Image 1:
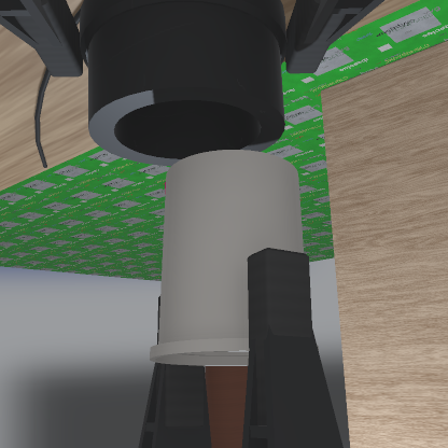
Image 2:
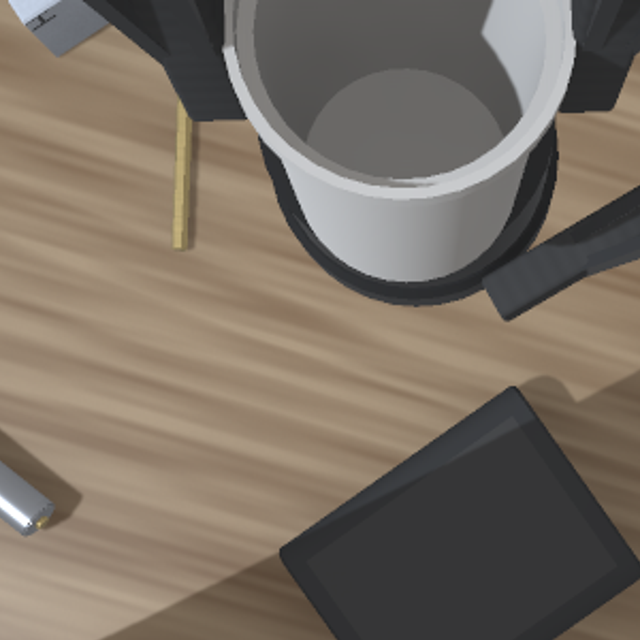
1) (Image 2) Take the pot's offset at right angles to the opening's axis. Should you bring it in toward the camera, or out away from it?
Out away from it

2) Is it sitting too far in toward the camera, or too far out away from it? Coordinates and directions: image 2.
Too far in toward the camera

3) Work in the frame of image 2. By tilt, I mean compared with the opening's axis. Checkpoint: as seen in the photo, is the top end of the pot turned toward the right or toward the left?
right

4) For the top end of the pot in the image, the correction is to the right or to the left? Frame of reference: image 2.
left

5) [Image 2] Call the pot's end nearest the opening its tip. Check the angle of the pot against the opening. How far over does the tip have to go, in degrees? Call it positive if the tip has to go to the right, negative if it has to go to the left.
+4°

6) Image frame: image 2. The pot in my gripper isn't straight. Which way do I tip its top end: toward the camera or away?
Toward the camera.
